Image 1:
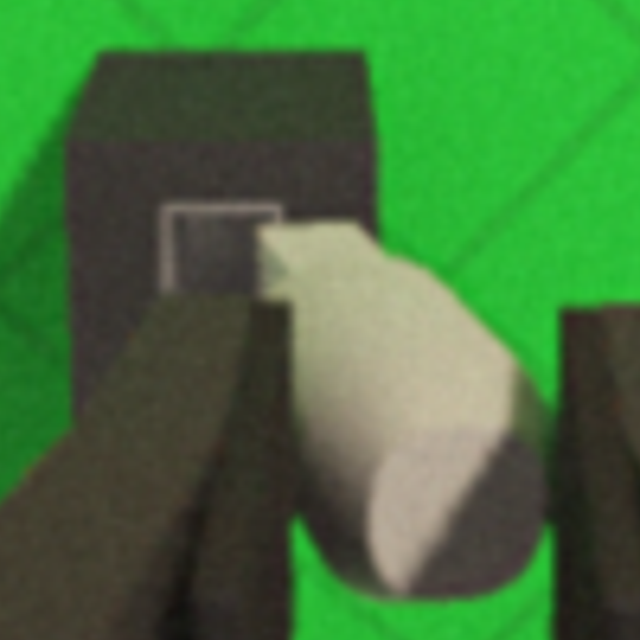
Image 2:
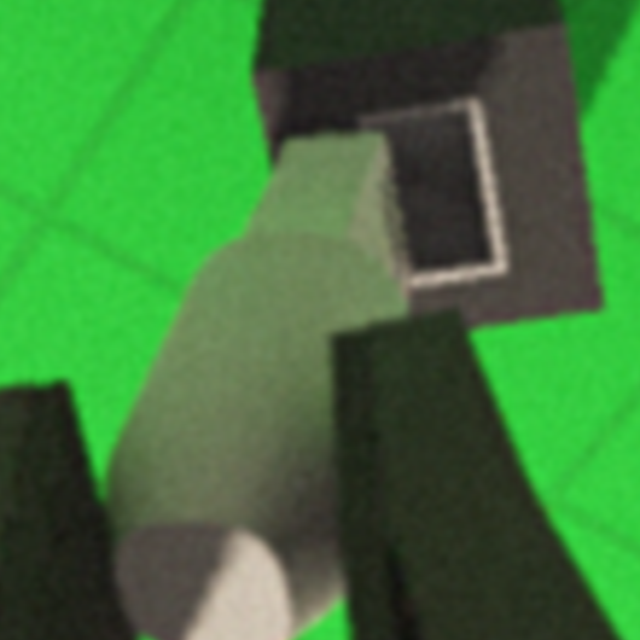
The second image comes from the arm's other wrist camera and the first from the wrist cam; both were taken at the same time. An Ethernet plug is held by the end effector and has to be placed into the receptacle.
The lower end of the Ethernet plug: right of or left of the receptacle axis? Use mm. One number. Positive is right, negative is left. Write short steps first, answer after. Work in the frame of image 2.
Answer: Leading end at (351, 210), receptacle at (433, 195)
Gap along the axis ≈ 1.2 mm
Pushed straight in, it lands at (351, 202)
Its miss has a component of 81.7 px left
Scale that way ≈ 14.68 px/mm
Offset = 81.7 / 14.68 = 5.6 mm
So: -5.6
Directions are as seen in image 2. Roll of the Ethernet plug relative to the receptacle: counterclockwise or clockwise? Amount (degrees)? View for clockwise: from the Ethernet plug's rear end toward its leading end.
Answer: clockwise, 1°
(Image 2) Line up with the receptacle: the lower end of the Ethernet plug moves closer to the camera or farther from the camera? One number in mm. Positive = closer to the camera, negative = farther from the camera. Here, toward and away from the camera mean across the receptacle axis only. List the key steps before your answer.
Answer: Image 2: leading end at (351, 210), receptacle at (433, 195)
Image 1: leading end at (306, 307), receptacle at (223, 296)
Let g be the gap along the axis, d the offset away from image 2's camera, and s the offset to the right in image 2
s ≈ -5.6 mm
In image 2 it looks 0.8 mm out along the axis: 0.43 g + 0.9 d + 0.04 s = 0.8
In image 1 it looks 0.2 mm out along the axis: 0.31 g - 0.95 d - 0.06 s = 0.2
Solving: g = 1.2 mm, d = 0.5 mm
So: 0.5
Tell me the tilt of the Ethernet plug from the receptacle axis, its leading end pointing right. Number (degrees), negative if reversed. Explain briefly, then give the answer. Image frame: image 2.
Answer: Leading end at (351, 210)
30 mm back along its center line: (248, 474)
If it were straight, that would be at (342, 445)
The difference has a component of 95.3 px left
At about 17.77 px/mm, that's 95.3 / 17.77 = 5.4 mm
Its rear end leans asin(5.4 / 30) = 10° that way, so its leading end points right
So: 10
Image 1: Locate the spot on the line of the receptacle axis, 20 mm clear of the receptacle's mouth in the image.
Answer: (213, 399)
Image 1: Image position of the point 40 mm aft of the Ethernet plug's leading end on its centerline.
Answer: (456, 510)
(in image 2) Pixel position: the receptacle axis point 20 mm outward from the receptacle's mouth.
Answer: (439, 338)
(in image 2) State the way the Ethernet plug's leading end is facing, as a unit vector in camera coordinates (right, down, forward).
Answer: [0.22, -0.60, 0.77]
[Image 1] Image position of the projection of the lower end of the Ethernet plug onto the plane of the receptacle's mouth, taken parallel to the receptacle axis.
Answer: (305, 302)
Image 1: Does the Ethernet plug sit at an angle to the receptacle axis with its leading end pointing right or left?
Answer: left
